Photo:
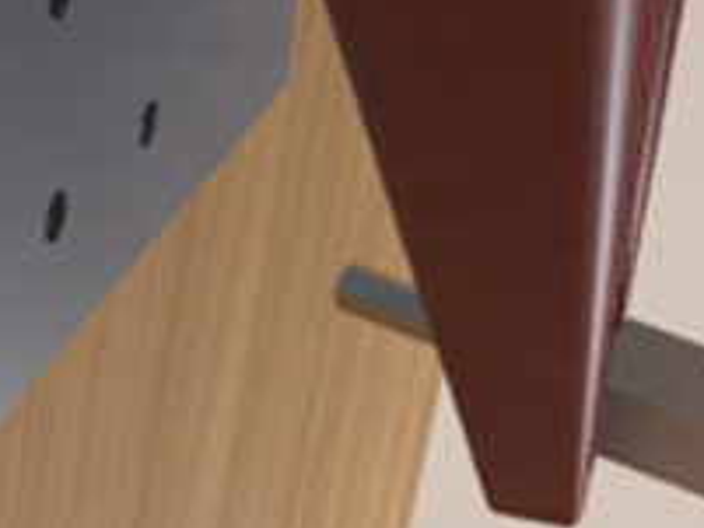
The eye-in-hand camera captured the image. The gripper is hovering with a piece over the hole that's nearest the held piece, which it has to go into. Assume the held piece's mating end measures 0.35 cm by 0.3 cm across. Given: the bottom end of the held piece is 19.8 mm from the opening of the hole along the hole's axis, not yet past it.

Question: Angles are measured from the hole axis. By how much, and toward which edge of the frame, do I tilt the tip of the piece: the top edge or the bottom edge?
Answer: 6.4° toward the bottom edge
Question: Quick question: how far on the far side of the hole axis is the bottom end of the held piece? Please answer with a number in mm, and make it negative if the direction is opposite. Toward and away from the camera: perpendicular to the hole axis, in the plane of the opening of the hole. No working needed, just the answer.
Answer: 1.7
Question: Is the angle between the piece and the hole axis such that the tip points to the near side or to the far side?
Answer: far side
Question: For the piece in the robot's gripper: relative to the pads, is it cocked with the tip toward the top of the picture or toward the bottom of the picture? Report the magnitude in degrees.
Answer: up, 12.4°
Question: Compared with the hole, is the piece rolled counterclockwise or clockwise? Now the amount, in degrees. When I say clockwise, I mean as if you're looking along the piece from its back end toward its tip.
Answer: Can't tell exactly from this view: somewhere between 1.0° clockwise and 31.0° counterclockwise. A closer look or another angle would help.
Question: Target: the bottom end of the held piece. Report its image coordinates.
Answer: [345, 285]
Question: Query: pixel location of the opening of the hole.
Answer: [56, 216]
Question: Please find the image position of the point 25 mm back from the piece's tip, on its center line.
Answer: [680, 413]
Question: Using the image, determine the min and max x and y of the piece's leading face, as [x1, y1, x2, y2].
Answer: [334, 262, 356, 308]
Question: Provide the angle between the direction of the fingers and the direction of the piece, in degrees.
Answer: 83.9°
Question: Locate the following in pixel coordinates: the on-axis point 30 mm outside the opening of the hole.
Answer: [485, 324]
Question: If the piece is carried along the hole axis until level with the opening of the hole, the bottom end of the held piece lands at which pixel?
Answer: [64, 214]
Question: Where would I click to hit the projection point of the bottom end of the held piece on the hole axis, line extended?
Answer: [340, 288]
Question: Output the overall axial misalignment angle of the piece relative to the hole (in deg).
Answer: 13.5°
